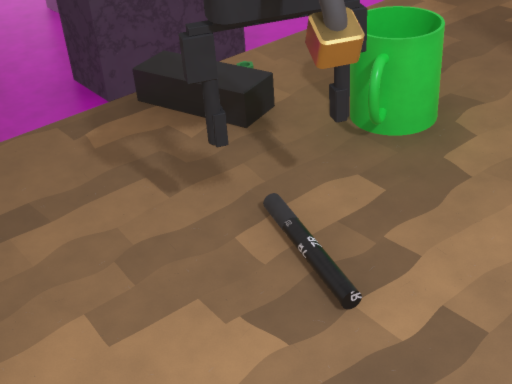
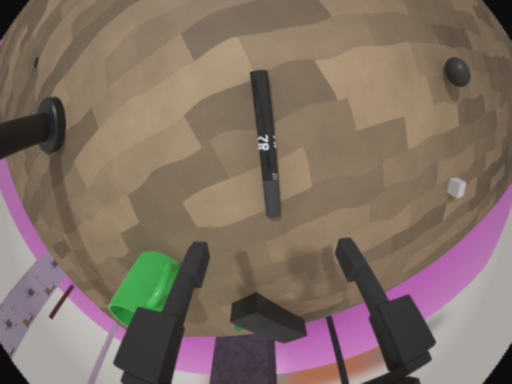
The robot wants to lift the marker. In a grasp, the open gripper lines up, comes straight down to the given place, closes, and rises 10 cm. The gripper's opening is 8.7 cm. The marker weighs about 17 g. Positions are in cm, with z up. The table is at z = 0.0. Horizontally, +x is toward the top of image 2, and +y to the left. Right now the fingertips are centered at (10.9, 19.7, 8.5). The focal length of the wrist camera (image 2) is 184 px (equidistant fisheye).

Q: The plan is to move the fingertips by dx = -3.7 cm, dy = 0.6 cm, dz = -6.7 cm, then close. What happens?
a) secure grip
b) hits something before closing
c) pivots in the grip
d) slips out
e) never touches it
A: e

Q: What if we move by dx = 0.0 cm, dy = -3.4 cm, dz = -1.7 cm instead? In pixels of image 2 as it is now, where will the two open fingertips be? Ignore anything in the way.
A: (260, 236) and (365, 229)

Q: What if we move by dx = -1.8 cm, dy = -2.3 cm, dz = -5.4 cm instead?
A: (247, 227) and (334, 224)

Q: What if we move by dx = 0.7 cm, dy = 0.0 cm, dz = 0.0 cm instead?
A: (207, 242) and (338, 238)

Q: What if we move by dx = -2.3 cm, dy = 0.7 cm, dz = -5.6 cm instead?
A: (217, 229) and (304, 228)
